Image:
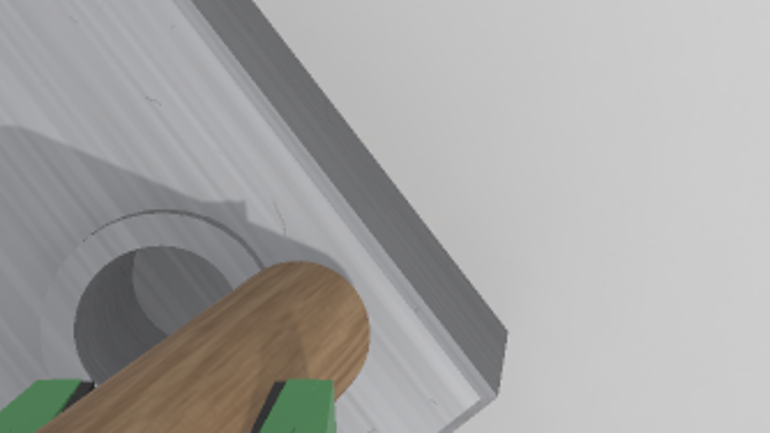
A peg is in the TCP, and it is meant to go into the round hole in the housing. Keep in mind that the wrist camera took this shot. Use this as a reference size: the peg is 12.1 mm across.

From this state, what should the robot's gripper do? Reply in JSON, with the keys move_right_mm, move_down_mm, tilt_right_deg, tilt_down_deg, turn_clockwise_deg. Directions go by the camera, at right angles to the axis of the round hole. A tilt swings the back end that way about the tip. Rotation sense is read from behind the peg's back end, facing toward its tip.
{"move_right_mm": -11.6, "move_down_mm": -0.4, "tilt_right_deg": 6, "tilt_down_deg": 1, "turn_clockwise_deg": 0}
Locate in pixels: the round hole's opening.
[158, 327]
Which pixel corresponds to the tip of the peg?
[296, 334]
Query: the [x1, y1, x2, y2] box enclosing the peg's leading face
[223, 260, 370, 409]
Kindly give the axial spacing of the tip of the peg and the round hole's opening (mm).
2
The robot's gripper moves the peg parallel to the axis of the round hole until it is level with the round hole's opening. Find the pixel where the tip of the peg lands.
[300, 328]
